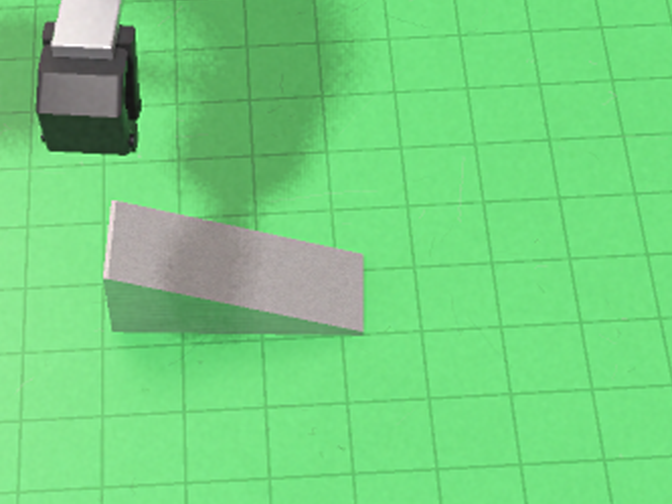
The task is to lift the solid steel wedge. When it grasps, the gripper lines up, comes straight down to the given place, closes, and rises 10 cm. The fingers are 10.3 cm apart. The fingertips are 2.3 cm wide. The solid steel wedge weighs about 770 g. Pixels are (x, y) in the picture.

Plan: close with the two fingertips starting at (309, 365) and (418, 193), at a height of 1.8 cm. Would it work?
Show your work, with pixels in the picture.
Way in: clear.
Between the pads: nothing. They close 0.8 cm short of it.
Answer: No.
